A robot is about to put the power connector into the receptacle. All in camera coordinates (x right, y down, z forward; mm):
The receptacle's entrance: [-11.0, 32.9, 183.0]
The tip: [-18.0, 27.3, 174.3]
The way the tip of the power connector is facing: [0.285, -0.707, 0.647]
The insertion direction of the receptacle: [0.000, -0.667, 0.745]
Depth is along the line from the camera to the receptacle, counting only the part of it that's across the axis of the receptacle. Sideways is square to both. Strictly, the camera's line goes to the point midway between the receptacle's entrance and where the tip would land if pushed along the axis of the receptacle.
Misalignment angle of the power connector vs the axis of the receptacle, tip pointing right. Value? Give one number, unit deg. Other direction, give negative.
+16
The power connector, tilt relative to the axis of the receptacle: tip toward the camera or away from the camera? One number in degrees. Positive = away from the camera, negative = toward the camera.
-7
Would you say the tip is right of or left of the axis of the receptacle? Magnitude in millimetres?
left, 8 mm
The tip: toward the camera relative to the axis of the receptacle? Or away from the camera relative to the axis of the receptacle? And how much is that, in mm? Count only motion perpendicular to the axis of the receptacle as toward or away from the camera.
toward, 9 mm
